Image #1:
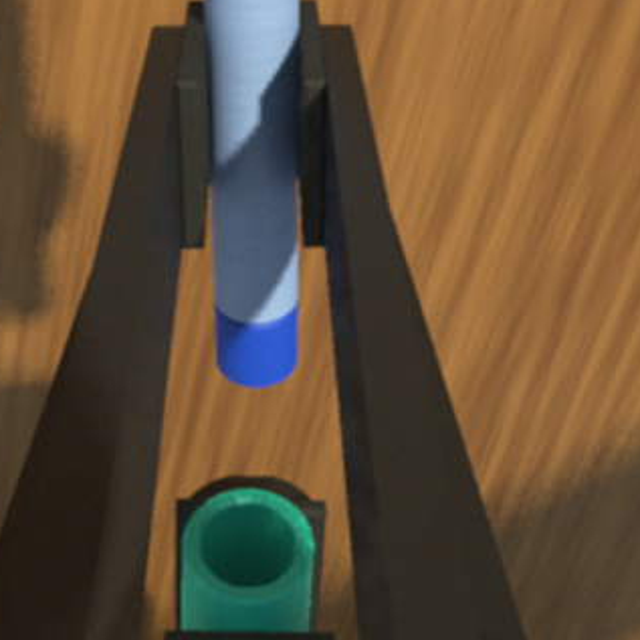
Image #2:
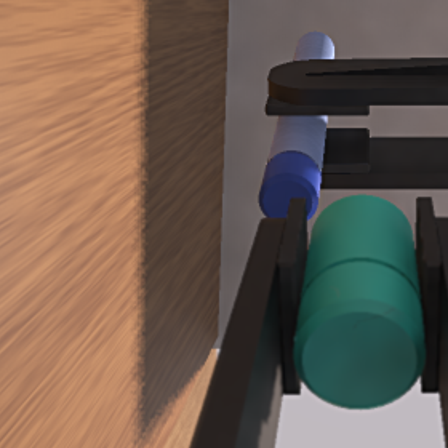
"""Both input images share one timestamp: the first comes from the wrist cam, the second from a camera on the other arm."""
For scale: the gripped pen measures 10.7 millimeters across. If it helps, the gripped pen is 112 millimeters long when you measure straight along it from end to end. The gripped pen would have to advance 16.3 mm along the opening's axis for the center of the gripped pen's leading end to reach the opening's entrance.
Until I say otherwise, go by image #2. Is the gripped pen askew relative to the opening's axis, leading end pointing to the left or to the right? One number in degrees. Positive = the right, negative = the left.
1
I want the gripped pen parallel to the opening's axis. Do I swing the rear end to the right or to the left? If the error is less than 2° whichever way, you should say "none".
none
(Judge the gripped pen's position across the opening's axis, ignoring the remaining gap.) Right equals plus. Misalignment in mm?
-13.1 mm
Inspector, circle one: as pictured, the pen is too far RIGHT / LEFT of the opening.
Left
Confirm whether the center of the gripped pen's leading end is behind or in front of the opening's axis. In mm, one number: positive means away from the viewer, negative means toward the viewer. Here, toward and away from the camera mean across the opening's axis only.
2.3
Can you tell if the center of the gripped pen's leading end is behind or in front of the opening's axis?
Behind
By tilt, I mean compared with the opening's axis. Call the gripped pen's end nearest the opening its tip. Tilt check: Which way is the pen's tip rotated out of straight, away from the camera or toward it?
The tip is rotated 2° away from the camera.
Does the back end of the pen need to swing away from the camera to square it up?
Yes
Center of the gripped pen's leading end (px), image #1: x=256, y=363
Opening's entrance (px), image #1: x=248, y=541
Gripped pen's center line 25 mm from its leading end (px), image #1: x=254, y=202
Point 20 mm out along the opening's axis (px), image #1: x=253, y=420
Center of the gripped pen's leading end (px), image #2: x=287, y=202
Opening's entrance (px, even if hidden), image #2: x=362, y=240
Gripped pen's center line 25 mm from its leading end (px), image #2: x=297, y=147
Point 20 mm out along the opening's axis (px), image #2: x=363, y=191
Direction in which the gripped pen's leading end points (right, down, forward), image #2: [0.04, 0.42, -0.91]
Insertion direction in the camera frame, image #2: [0.03, 0.38, -0.92]
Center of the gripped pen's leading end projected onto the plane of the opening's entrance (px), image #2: x=278, y=244
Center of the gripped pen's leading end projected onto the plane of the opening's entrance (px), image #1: x=253, y=456
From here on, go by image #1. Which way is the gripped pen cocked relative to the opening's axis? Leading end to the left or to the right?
Right
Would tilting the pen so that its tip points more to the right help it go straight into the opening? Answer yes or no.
no
